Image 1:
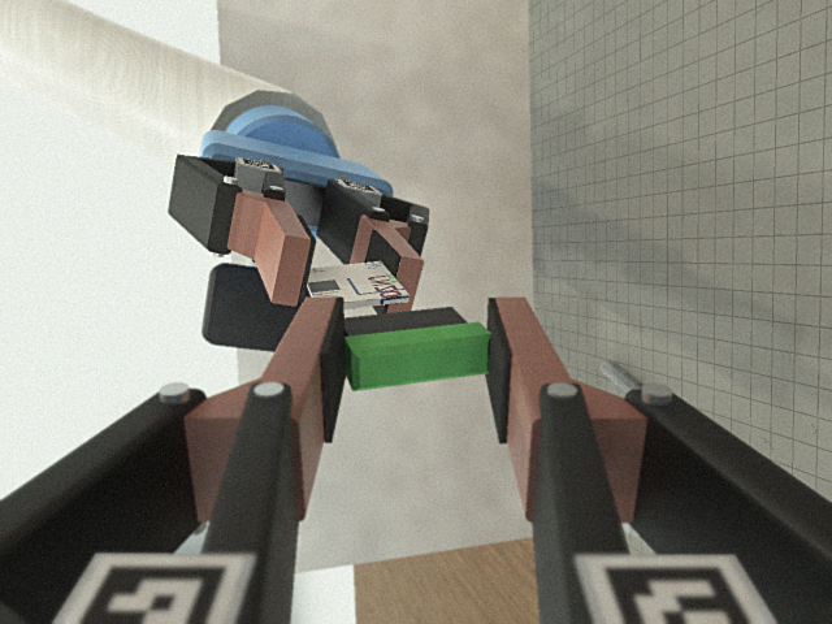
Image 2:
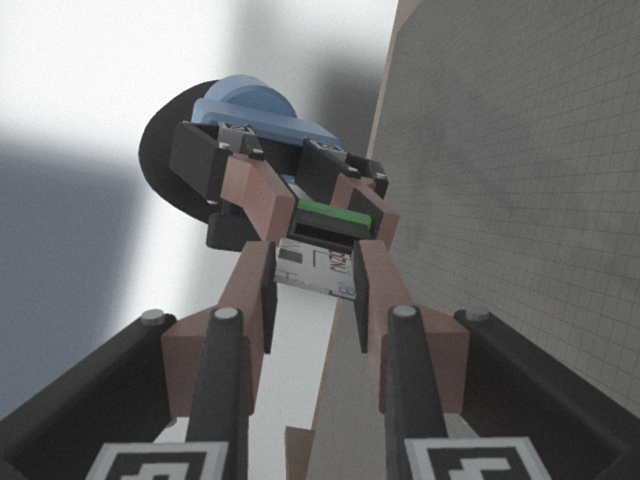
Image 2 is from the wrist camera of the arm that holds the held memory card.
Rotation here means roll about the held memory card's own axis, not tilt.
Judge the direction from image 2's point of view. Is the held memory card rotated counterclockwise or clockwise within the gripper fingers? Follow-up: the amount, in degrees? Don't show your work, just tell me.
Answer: 16.4° clockwise
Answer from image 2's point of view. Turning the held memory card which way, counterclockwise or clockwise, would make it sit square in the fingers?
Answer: Counterclockwise
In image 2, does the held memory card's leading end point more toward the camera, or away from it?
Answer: Away
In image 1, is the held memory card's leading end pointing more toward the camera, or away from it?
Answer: Toward
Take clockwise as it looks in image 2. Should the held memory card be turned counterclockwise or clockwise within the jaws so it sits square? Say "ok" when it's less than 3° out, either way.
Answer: Counterclockwise
